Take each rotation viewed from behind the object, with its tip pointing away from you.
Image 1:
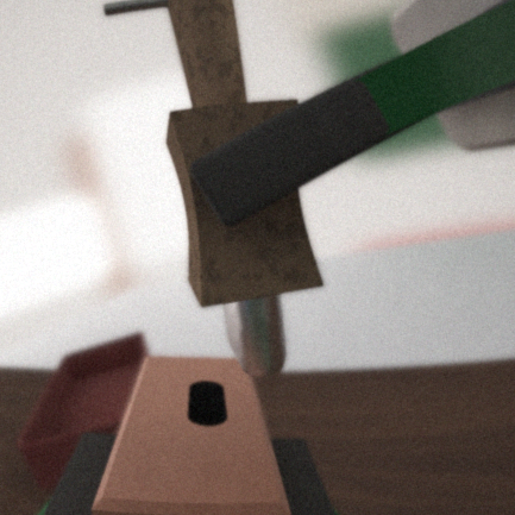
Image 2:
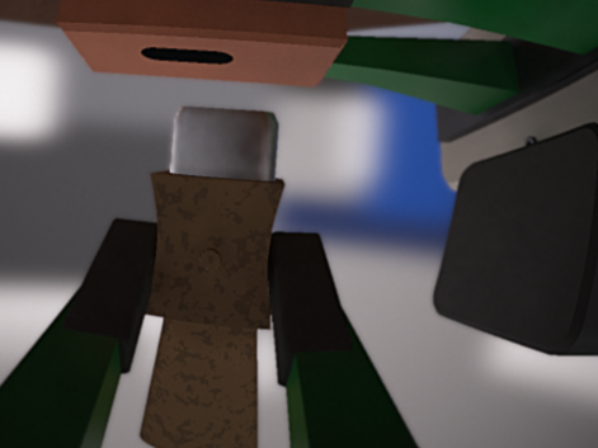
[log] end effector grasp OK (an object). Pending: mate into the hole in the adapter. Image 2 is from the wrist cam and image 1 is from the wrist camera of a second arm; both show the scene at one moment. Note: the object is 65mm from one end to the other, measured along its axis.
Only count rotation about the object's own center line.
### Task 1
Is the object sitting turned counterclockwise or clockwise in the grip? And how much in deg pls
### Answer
counterclockwise, 6 degrees

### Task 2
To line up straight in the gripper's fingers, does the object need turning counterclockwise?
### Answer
no
